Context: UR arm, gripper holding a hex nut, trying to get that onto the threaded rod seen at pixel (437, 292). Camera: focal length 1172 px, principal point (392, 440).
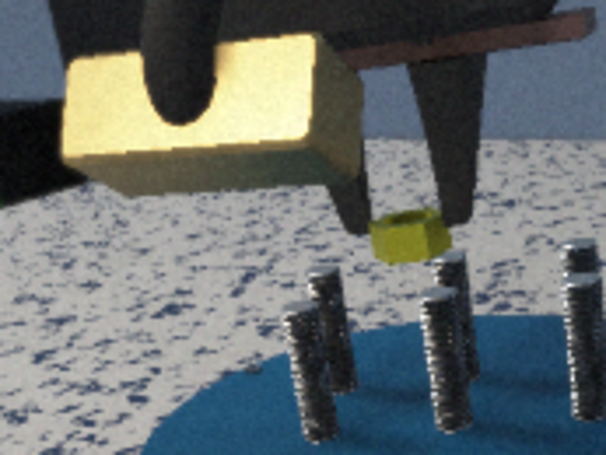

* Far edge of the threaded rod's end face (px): (436, 286)
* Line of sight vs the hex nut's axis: 76°
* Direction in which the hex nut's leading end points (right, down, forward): [0.17, 0.91, 0.39]
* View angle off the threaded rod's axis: 73°
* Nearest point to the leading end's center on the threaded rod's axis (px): (430, 238)
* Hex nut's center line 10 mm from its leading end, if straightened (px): (408, 218)
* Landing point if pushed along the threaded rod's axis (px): (421, 309)
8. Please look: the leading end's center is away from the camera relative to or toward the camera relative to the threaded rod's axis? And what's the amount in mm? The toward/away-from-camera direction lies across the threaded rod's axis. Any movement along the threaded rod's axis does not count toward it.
Hard to tell from this view: somewhere between 20.0 mm toward and 5.0 mm toward. I'd look again from closer, or from another side.
